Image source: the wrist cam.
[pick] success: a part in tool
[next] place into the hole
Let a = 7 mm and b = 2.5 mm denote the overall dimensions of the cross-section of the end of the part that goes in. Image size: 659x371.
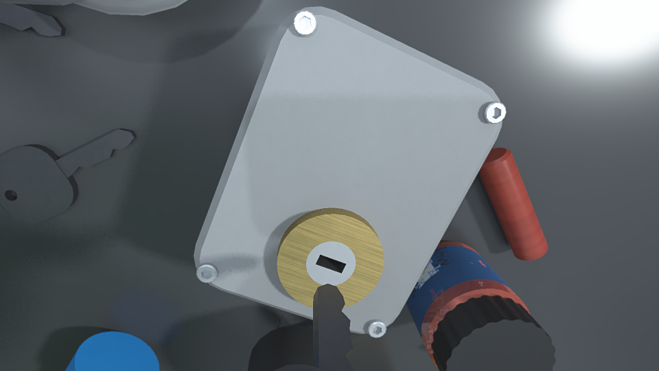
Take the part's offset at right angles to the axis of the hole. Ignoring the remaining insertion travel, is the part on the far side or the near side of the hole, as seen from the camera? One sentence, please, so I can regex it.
It is on the near side.
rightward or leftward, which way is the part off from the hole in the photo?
leftward
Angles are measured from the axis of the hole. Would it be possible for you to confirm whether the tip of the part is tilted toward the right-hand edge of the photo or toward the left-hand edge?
It is tilted toward the right-hand edge.
